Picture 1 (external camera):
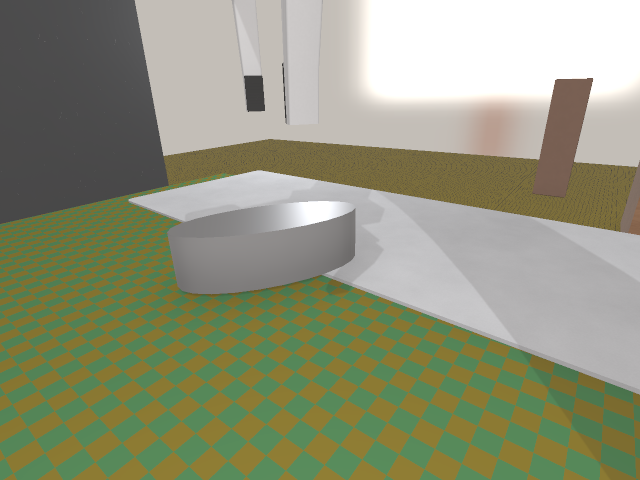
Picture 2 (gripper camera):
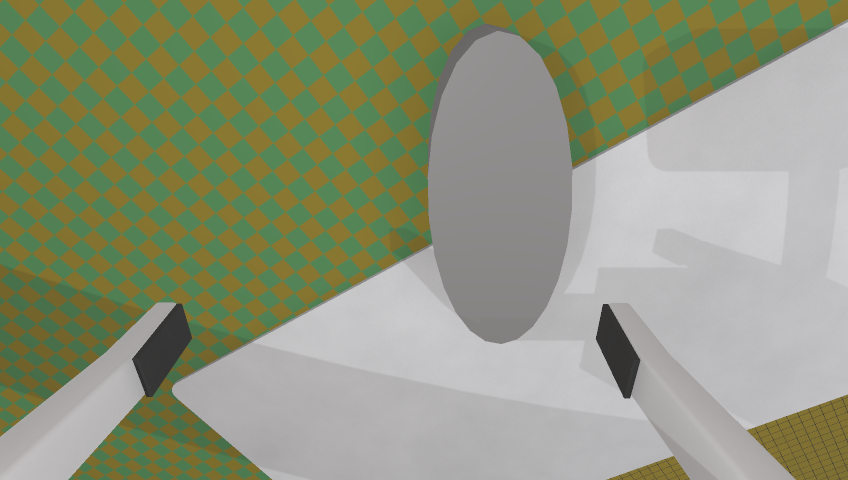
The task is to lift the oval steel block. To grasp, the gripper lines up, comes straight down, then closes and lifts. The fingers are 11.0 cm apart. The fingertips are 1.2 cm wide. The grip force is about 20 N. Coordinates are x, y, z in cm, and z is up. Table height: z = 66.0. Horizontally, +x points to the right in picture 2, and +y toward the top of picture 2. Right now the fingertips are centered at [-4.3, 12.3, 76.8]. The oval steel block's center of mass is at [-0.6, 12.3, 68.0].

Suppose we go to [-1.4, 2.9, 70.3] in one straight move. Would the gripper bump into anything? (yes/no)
no
